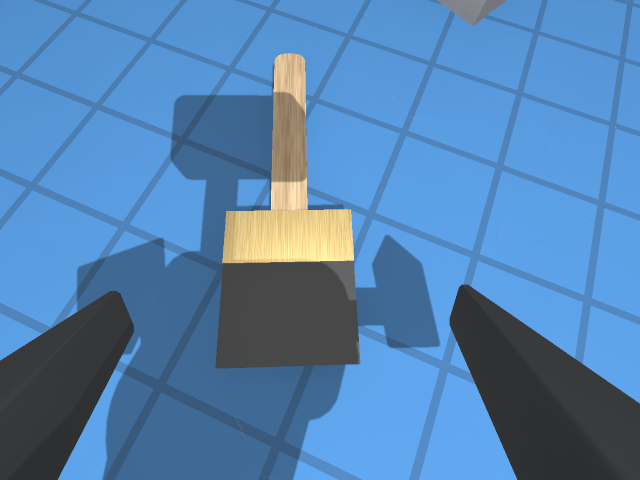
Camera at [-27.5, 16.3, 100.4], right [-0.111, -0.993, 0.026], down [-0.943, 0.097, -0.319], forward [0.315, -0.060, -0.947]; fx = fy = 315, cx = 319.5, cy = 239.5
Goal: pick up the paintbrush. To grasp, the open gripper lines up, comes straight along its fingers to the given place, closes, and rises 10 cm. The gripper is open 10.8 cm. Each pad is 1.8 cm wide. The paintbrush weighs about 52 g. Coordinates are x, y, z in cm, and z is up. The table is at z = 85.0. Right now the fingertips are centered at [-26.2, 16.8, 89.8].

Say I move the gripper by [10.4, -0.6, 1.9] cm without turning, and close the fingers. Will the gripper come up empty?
Yes

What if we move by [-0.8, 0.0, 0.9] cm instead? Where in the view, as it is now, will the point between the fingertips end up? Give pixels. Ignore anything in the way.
[294, 331]

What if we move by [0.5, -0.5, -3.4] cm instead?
[308, 302]

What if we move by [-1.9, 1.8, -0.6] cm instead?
[244, 372]

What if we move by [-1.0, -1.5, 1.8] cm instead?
[348, 331]

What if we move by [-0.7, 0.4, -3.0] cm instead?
[288, 332]

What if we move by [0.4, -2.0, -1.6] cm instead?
[345, 295]

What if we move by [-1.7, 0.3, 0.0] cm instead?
[288, 361]
